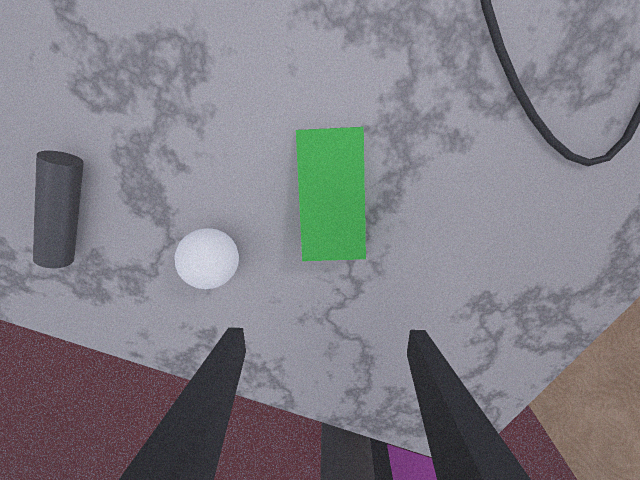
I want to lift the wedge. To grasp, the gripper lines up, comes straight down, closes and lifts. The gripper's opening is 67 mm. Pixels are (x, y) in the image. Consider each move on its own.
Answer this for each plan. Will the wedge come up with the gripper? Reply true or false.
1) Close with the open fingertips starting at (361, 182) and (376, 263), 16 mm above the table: false
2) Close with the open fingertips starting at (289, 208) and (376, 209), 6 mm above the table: true
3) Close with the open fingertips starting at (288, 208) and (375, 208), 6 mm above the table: true
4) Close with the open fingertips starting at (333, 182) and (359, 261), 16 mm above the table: false
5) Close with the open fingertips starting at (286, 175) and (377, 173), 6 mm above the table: true
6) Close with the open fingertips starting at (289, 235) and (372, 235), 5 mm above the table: true
